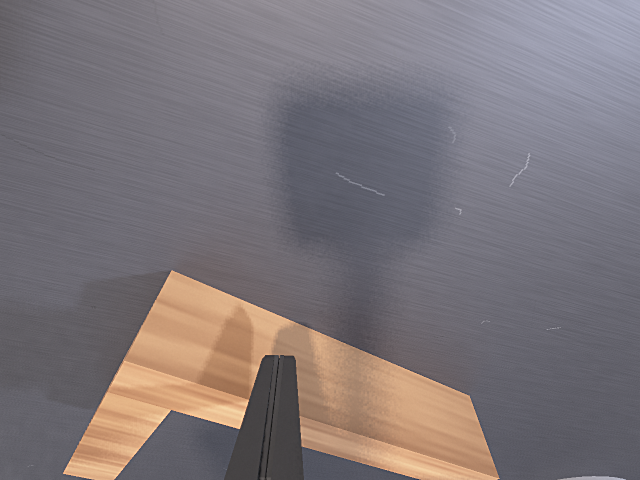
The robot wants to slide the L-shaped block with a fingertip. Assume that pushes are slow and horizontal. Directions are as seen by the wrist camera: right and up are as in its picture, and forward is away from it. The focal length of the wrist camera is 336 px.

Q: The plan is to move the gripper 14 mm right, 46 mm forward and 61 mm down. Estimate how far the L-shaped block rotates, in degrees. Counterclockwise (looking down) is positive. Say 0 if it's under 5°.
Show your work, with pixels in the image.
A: The push goes from (279, 358) to (324, 462).
In the image, it goes mostly down.
The center of mass is at (266, 395). Projected to the push's height, it's at (263, 418).
The push's line passes right of the center of mass.
Pushing down, right of the center of mass, turns it clockwise.
Answer: -26

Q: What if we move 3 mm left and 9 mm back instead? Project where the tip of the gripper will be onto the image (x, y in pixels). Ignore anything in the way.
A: (263, 369)

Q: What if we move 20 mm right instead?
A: (346, 358)

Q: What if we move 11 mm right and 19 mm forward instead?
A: (318, 339)

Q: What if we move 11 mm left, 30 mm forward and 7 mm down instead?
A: (261, 349)

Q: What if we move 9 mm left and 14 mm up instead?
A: (248, 312)

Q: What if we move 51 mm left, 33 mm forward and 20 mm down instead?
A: (161, 379)

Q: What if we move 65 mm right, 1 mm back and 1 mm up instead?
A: (503, 358)
